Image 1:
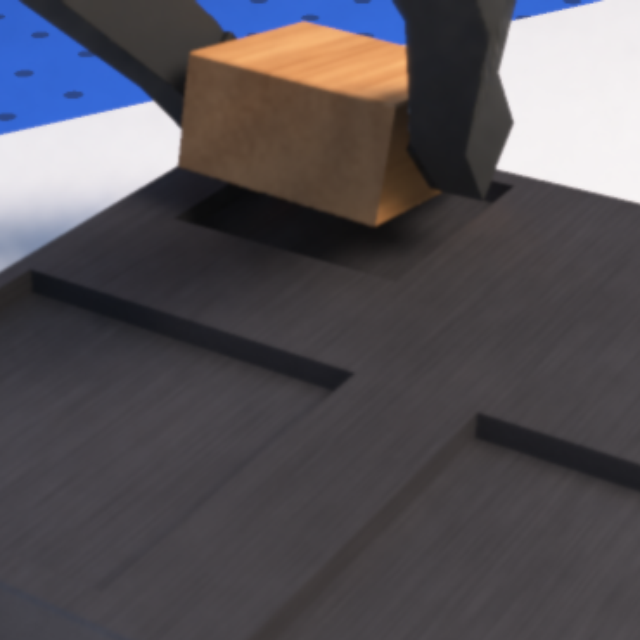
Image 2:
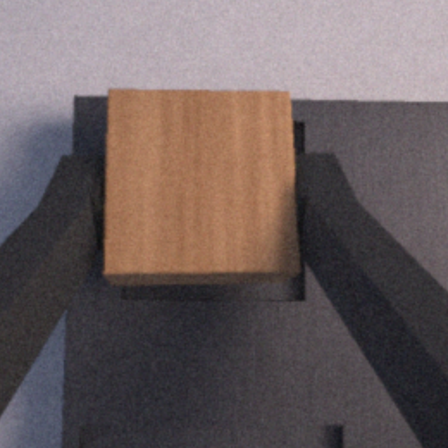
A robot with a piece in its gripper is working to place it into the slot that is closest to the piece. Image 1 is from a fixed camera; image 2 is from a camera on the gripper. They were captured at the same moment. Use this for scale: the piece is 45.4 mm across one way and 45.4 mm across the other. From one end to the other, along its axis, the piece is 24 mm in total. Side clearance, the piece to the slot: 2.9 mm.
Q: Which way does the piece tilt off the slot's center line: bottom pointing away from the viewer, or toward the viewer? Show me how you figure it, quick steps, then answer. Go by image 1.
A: Bottom at (328, 173)
20 mm back along its center line: (342, 78)
If it were straight, that would be at (331, 81)
The difference has a component of 4.1 px away from the viewer
At about 1.8 px/mm, that's 4.1 / 1.8 = 2.3 mm
Its upper end leans asin(2.3 / 20) = 7° that way, so its bottom points toward the viewer
=> Toward
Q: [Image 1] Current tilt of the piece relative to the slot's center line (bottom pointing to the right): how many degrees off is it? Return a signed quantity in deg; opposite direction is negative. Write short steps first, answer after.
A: Bottom at (328, 173)
20 mm back along its center line: (342, 78)
If it were straight, that would be at (331, 81)
The difference has a component of 11.3 px to the right
At about 4.99 px/mm, that's 11.3 / 4.99 = 2.3 mm
Its upper end leans asin(2.3 / 20) = 7° that way, so its bottom points to the left
=> -7
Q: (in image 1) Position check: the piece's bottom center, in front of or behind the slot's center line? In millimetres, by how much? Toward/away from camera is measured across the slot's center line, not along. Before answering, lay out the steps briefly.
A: Bottom at (328, 173), slot at (346, 202)
Gap along the axis ≈ 4.6 mm
Pushed straight in, it lands at (327, 193)
Its miss has a component of 8.1 px away from the viewer
Scale that way ≈ 2.03 px/mm
Offset = 8.1 / 2.03 = 4.0 mm
=> 4.0 mm behind
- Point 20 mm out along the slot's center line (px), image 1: (349, 110)
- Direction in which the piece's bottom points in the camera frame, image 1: [-0.10, 0.89, 0.44]
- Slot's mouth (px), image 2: (214, 208)
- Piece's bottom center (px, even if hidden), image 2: (196, 201)
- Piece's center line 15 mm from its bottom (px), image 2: (199, 187)
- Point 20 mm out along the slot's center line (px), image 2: (217, 202)
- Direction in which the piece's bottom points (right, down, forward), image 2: [-0.07, 0.26, 0.96]
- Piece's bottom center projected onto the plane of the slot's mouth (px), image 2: (195, 203)
